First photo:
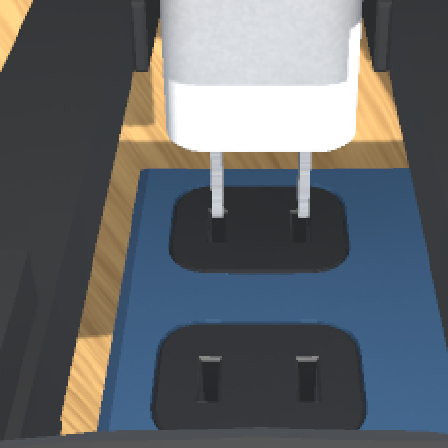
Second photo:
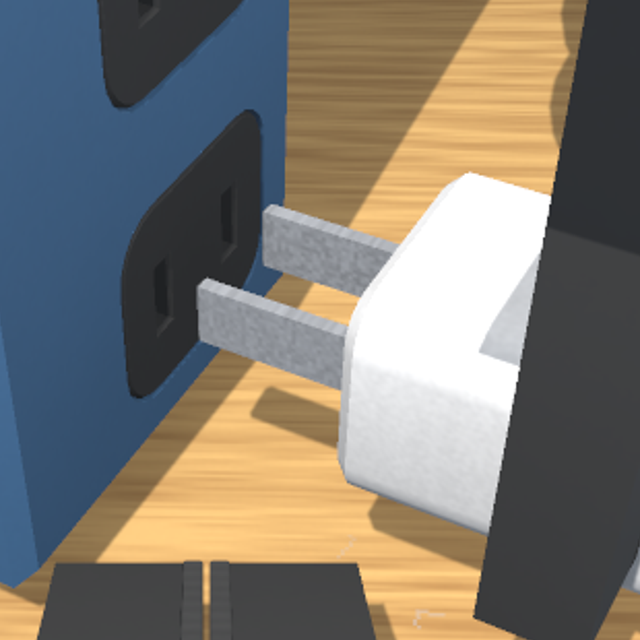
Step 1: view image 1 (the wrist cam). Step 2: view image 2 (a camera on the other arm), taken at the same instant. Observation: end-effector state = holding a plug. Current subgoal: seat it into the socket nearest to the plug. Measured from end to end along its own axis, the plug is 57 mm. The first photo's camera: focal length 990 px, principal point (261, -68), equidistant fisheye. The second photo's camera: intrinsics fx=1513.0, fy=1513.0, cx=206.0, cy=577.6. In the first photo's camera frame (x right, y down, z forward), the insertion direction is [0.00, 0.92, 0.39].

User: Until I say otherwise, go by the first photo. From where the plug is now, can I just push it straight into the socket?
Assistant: Yes. It's lined up and straight, so slide it straight in.
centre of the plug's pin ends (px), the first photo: (260, 206)
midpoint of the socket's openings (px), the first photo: (259, 226)
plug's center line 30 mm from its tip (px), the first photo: (260, 33)
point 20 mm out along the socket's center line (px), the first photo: (259, 118)
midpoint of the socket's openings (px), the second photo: (197, 257)
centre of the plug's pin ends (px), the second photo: (232, 270)
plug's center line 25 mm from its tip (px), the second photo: (478, 352)
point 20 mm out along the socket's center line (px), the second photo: (387, 321)
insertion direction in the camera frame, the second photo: [-0.87, -0.36, 0.33]
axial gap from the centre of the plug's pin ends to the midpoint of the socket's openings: 4.0 mm
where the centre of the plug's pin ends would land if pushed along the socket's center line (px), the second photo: (196, 258)
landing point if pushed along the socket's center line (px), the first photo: (260, 226)
